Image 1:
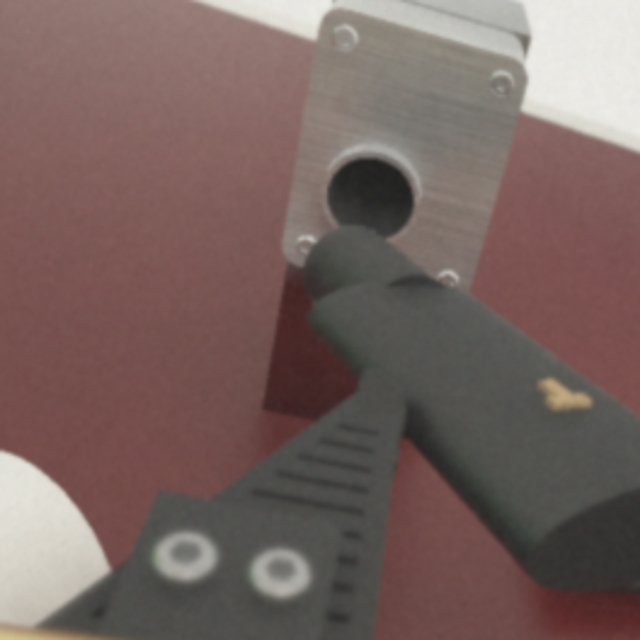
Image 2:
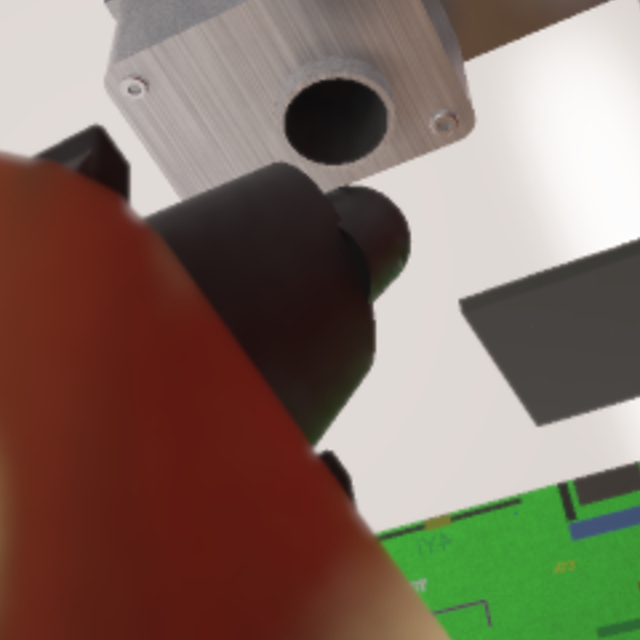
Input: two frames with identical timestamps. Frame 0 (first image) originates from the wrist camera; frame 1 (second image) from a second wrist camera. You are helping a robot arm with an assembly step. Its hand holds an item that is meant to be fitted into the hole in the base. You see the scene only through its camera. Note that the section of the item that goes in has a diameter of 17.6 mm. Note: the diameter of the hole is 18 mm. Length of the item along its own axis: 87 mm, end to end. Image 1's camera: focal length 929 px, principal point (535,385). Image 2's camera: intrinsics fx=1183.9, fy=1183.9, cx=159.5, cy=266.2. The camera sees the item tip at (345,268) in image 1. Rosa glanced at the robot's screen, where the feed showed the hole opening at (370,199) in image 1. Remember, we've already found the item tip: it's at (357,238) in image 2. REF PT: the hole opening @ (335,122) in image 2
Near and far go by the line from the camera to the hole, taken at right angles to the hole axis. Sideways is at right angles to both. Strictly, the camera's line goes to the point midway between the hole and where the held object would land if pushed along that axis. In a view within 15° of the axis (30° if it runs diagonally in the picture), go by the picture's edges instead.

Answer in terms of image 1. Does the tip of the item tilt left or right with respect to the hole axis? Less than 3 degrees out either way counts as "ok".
left

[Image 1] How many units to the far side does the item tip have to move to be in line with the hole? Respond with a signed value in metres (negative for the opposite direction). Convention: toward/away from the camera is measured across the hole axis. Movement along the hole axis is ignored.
-0.0020
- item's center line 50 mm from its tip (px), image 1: (488,394)
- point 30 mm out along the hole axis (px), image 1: (355,254)
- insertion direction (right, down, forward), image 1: [-0.05, -0.51, 0.86]
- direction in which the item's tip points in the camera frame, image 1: [-0.56, -0.46, 0.69]
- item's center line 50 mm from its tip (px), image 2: (246,331)
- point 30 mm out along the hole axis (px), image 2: (342,227)
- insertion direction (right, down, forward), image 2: [0.08, -0.65, 0.76]
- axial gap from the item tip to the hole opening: 0.0327 m
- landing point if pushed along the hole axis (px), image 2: (348,123)
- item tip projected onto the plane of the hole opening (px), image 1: (364,206)

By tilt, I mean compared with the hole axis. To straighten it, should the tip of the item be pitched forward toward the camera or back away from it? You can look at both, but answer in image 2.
The tip should be pitched forward toward the camera.

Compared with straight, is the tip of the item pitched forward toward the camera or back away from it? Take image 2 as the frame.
The tip is pitched back away from the camera.
